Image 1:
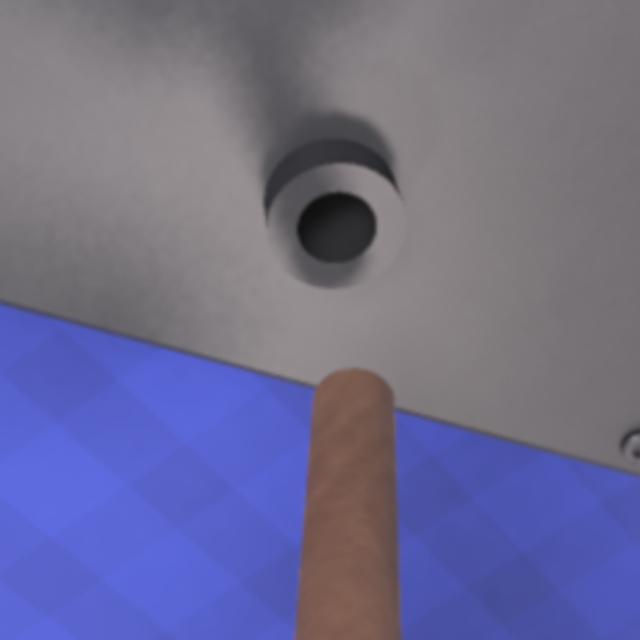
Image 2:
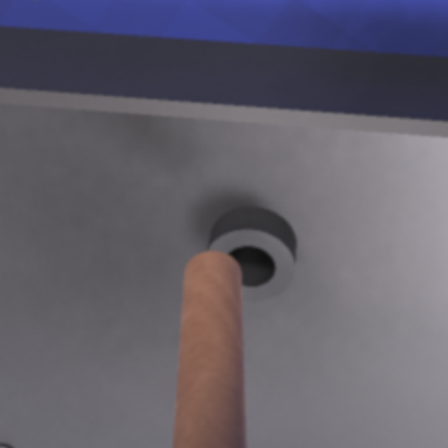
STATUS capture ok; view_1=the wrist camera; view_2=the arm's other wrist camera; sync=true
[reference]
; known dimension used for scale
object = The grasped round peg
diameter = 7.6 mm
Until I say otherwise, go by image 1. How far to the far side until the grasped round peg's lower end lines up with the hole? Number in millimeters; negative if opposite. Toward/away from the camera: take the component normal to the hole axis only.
-10.4

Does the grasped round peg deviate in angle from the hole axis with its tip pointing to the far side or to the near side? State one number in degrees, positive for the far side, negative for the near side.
+1

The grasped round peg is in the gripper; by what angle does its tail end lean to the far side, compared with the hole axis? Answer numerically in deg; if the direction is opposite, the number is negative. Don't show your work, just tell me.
-1

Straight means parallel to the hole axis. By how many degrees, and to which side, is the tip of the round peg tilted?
7° to the right

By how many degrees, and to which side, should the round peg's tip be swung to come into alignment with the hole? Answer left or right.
7 degrees, left
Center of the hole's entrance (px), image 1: (337, 228)
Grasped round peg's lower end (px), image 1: (353, 402)
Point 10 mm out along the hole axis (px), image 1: (348, 278)
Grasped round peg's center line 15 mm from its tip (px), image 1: (350, 512)
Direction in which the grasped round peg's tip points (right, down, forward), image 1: [-0.01, -0.46, 0.89]
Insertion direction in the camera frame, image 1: [-0.13, -0.46, 0.88]
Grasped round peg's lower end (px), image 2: (212, 274)
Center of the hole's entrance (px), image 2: (249, 266)
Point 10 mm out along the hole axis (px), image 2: (243, 310)
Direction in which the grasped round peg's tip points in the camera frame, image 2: [-0.01, -0.46, 0.89]
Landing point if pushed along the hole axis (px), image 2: (225, 212)
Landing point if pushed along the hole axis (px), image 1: (337, 319)
